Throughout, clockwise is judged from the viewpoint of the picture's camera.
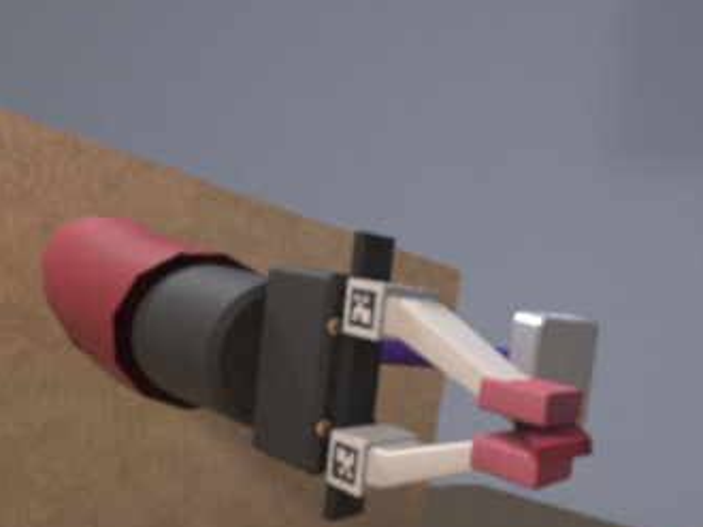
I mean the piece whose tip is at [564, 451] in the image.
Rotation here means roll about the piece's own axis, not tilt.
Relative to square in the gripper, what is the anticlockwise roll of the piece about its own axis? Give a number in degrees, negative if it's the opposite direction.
15
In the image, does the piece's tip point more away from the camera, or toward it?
Toward
